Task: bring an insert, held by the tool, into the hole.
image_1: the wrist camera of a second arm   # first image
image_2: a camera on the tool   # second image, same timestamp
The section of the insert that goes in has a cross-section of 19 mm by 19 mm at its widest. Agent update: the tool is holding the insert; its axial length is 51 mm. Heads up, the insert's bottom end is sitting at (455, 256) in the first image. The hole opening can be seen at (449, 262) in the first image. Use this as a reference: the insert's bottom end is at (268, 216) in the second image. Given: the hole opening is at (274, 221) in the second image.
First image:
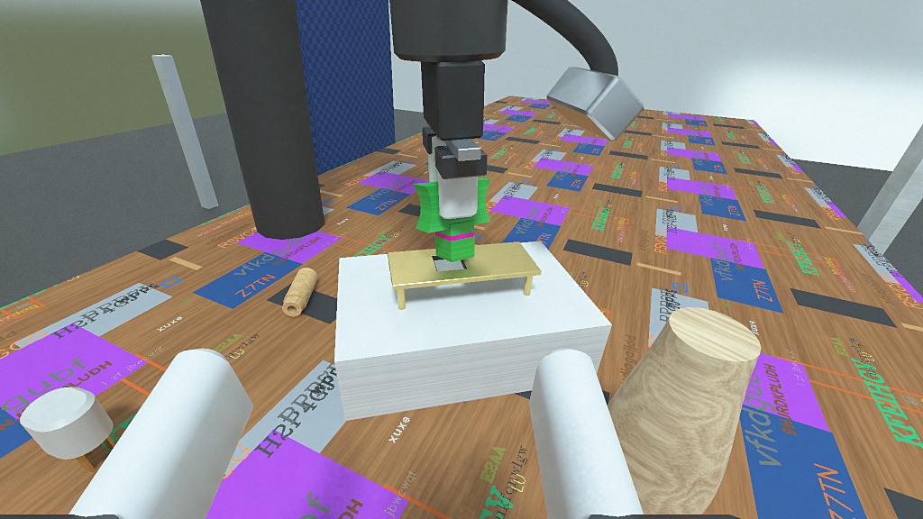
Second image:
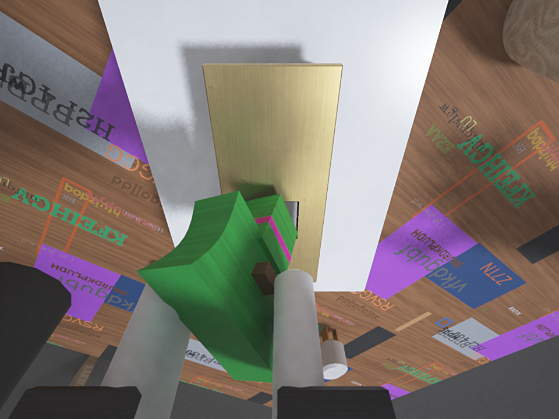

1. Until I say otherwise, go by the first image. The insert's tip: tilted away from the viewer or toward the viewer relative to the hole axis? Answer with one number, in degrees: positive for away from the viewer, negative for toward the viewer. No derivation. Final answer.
-13
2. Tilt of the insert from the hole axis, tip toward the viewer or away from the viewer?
toward
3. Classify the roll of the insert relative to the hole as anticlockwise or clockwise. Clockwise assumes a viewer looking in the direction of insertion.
anticlockwise
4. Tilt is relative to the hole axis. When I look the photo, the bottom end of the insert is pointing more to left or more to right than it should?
right
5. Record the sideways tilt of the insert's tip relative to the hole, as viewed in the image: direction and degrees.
Right, 3°
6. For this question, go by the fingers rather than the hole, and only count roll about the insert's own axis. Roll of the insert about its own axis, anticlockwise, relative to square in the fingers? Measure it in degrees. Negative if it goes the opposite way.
22
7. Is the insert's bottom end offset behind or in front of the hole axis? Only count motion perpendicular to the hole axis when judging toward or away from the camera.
behind
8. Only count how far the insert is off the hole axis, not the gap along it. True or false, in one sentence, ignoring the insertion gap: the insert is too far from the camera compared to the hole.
True, it is too far from the camera.
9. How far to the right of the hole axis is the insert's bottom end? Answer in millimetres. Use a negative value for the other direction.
4.0
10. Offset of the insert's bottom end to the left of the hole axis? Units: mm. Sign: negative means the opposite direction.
-4.0
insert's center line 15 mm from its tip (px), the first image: (454, 235)
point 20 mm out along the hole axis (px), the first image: (449, 236)
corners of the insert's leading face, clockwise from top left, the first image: (436, 255), (458, 251), (473, 257), (451, 262)
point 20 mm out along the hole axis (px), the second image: (273, 256)
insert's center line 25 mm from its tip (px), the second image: (248, 262)
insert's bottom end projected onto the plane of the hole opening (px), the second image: (268, 212)
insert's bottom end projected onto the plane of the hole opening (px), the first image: (454, 260)
